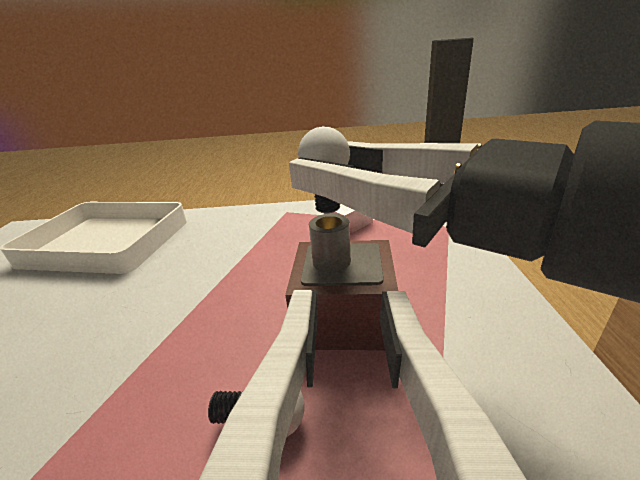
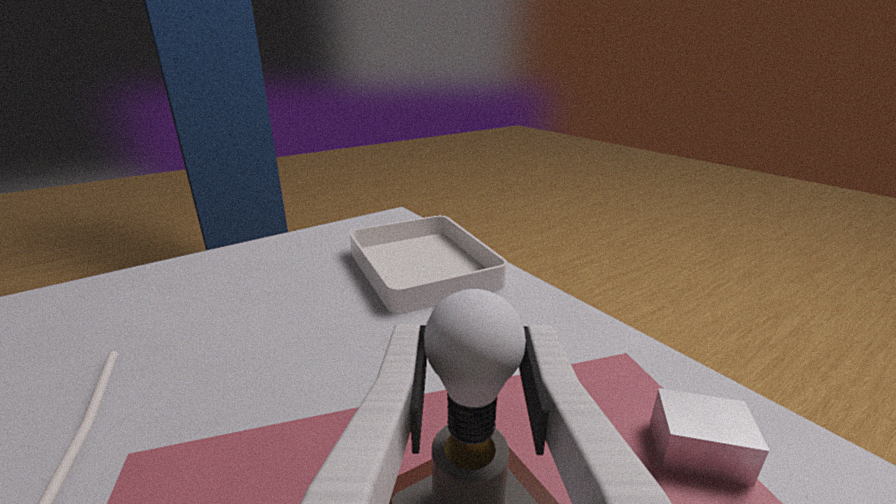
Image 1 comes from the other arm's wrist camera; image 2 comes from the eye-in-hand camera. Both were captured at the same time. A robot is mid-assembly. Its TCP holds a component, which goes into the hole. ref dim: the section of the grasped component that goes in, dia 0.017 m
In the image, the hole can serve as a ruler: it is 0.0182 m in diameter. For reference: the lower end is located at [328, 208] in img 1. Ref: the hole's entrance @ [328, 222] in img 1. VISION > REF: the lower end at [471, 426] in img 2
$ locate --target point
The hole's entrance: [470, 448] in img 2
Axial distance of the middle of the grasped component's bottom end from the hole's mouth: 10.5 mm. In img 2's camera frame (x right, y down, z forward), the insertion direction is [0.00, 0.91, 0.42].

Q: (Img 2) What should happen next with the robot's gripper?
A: It's lined up and straight, so push it straight in.
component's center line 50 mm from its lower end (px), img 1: [322, 130]
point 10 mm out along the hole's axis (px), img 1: [327, 208]
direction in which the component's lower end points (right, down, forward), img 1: [0.06, 0.86, 0.50]
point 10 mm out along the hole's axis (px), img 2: [470, 427]
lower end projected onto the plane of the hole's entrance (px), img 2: [470, 448]
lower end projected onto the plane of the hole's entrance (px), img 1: [329, 222]
